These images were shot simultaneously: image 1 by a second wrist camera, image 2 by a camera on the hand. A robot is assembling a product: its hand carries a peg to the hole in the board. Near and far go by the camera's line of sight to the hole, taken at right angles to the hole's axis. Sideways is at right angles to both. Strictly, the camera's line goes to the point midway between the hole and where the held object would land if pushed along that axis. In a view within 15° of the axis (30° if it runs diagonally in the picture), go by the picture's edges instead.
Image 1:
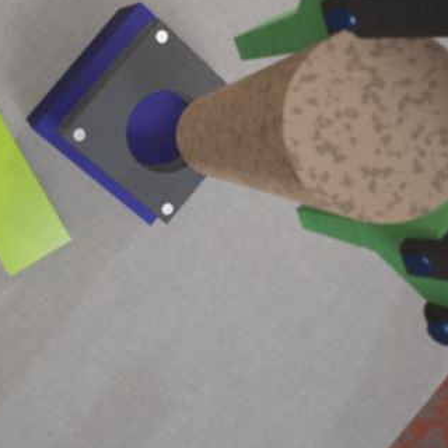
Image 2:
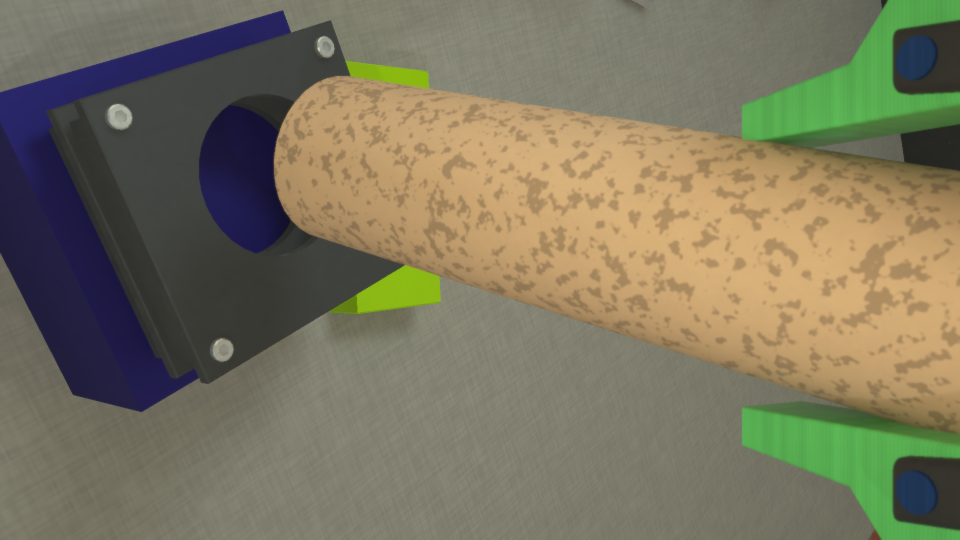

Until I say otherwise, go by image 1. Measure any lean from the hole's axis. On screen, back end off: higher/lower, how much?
Higher, 4°

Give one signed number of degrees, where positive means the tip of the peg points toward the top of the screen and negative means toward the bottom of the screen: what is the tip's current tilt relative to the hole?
-4

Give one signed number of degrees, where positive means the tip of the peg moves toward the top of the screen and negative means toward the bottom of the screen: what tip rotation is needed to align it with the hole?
4

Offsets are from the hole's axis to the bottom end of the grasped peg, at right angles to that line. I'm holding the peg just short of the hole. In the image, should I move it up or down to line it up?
down

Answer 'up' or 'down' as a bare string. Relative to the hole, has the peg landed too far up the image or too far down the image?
up

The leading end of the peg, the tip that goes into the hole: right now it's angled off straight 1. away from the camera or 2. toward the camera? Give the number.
1

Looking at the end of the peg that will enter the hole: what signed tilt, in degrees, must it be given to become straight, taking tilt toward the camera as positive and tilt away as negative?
15°

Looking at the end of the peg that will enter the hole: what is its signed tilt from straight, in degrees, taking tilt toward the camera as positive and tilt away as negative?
-15°

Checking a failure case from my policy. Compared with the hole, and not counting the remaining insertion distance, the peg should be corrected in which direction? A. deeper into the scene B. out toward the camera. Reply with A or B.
B
